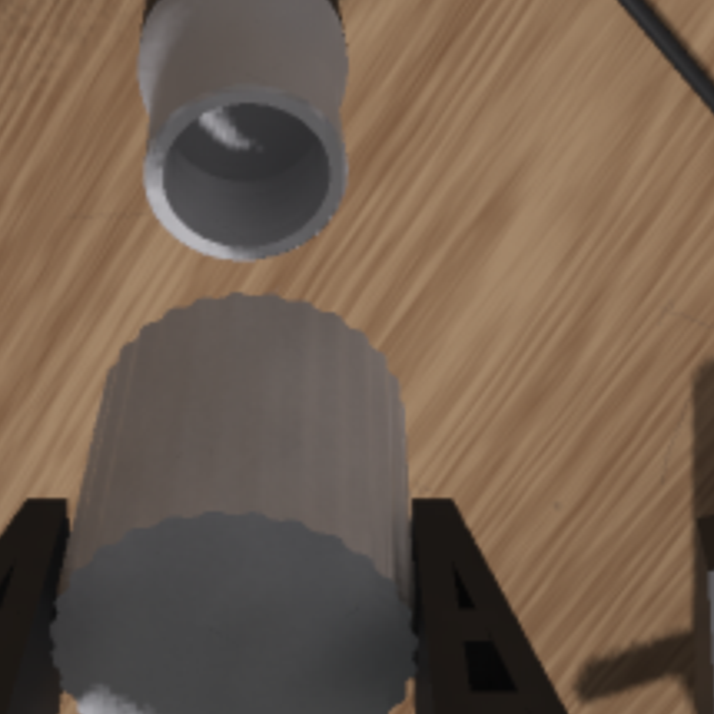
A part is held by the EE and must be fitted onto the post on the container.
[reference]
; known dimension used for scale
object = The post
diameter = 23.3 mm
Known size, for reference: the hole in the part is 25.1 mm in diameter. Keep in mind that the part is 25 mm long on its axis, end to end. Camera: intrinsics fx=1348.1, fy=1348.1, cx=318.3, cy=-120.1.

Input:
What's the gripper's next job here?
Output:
Tilt the part's back end 5 deg to the right, pivoting on its leading end. Shift the part 7.0 mm nearer to the camera. Then guide it straight on.

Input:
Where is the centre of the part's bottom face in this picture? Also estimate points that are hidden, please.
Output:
(252, 415)

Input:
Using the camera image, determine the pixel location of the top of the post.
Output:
(246, 177)

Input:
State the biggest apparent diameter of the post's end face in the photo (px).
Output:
196

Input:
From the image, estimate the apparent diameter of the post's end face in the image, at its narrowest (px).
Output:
168

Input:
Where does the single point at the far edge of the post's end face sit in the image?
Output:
(248, 259)

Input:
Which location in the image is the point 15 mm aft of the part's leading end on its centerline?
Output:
(241, 547)

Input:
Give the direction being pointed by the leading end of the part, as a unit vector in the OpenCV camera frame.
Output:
[0.02, -0.37, 0.93]

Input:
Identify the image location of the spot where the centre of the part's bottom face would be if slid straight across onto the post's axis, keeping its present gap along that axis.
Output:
(251, 355)

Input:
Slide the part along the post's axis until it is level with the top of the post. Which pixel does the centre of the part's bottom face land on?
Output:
(247, 229)
